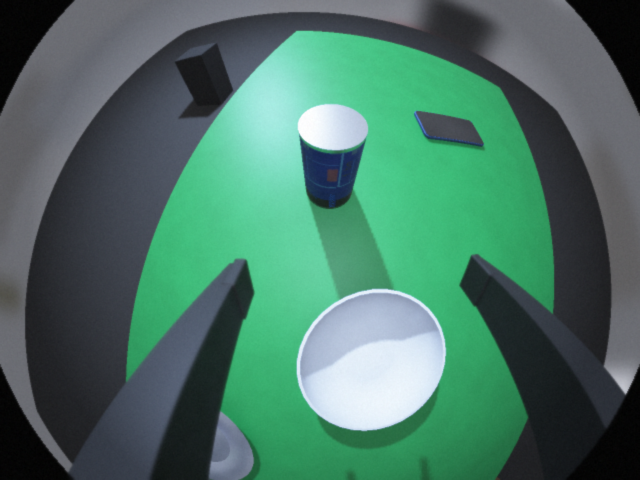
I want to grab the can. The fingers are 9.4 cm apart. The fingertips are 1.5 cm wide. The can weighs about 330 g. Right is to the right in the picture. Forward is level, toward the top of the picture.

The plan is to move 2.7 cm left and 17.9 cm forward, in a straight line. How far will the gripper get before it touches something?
All the way

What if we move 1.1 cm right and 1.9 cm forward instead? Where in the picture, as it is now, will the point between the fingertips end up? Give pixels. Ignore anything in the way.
(391, 231)

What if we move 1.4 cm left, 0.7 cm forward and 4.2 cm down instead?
(329, 273)

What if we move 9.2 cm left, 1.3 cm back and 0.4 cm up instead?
(159, 297)

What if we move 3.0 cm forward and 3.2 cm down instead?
(353, 231)
